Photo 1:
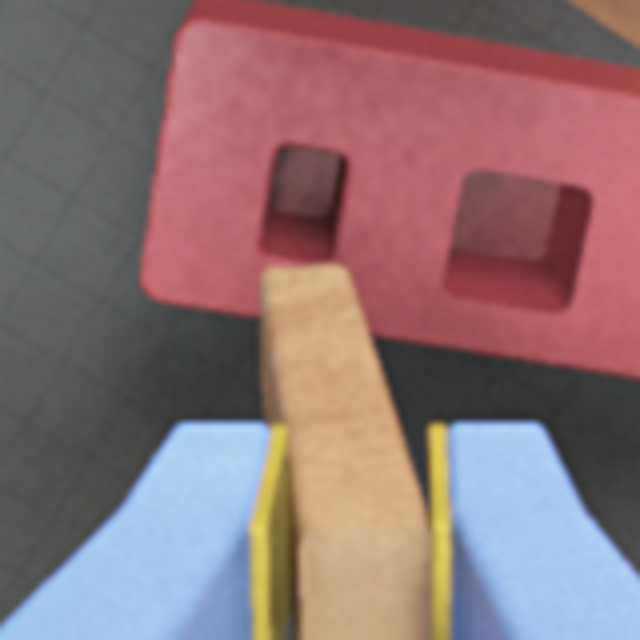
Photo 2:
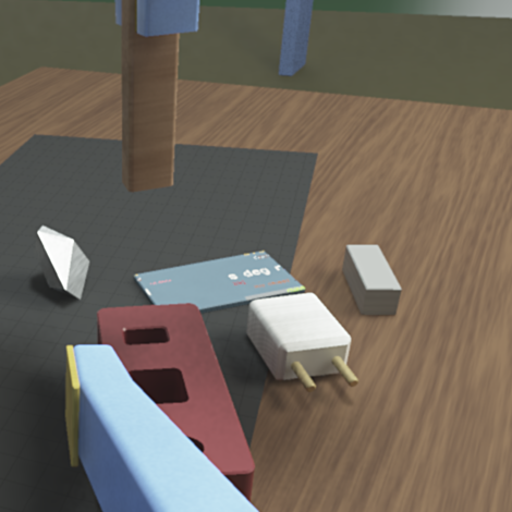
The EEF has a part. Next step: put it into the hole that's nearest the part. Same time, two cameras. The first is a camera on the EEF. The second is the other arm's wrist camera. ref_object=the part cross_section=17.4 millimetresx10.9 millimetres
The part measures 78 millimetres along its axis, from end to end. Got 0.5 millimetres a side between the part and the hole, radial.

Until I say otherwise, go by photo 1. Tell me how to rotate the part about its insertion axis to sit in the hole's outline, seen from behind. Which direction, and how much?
Clockwise, 10 degrees
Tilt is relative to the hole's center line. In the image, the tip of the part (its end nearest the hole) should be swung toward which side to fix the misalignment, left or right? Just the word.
right
